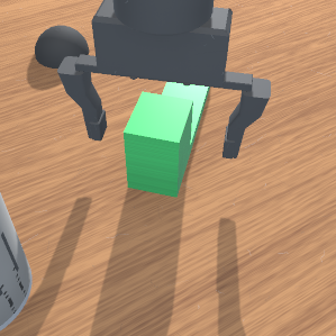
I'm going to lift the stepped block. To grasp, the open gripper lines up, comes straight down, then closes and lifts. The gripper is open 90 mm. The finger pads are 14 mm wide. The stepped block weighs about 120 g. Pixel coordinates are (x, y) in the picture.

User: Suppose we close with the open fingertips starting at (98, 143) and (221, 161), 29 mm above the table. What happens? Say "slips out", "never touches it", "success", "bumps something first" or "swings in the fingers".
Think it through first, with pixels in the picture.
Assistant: Way in: clear.
The fingers overlap it by 28 mm from their tips.
Width at the pads: 38 mm
Once gripped, the pads press on it head-on.
Weight: about 120 g
Center of mass: (166, 133), 28 mm horizontally from the middle of where it's gripped
The pads can hold that.
Answer: success
